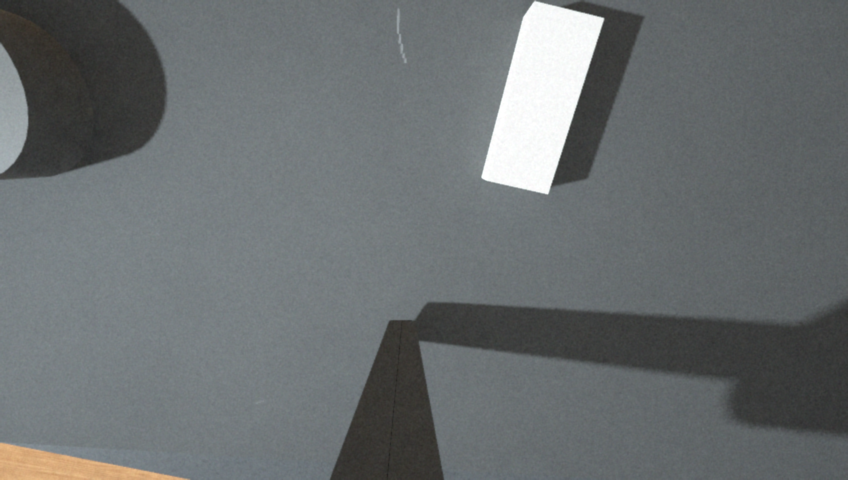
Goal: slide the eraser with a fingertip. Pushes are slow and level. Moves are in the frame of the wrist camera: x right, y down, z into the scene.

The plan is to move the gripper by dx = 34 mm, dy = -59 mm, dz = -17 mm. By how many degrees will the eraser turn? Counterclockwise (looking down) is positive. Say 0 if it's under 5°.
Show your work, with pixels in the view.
The push goes from (403, 329) to (499, 172).
In the view, it goes mostly up.
The center of mass is at (535, 107).
The push's line passes through the center of mass.
Pushing up, through the center of mass, slides it with almost no turn.
Answer: 0
